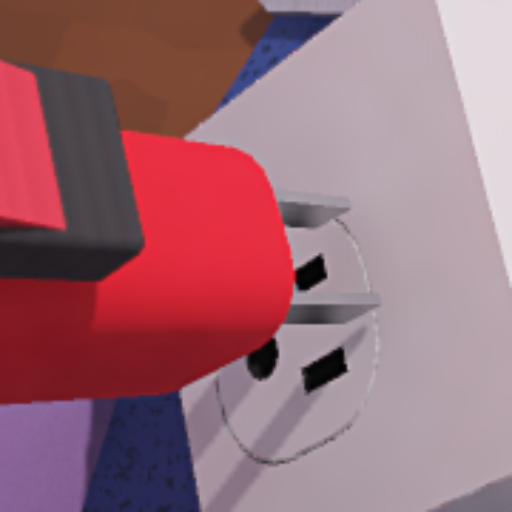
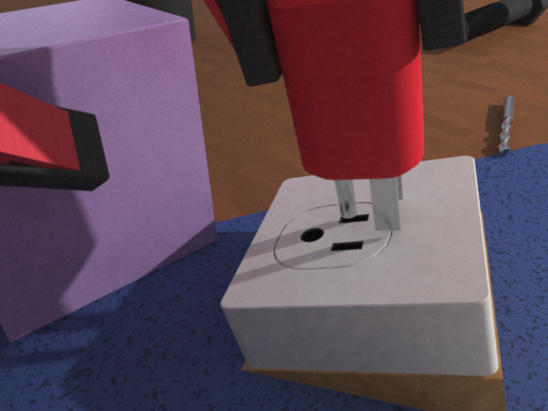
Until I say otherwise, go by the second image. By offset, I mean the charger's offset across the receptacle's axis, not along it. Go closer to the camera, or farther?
Closer.
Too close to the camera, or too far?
Too far.
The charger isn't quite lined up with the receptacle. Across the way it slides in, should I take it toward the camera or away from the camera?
toward
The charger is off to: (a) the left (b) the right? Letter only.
b
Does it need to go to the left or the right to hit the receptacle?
left
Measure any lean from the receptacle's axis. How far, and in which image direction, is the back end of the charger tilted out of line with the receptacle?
4° to the right
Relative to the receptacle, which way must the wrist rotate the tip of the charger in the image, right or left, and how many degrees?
Right, 4 degrees
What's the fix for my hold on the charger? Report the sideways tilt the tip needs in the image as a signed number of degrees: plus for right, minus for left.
4°
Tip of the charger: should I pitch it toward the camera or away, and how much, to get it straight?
Toward, 8°
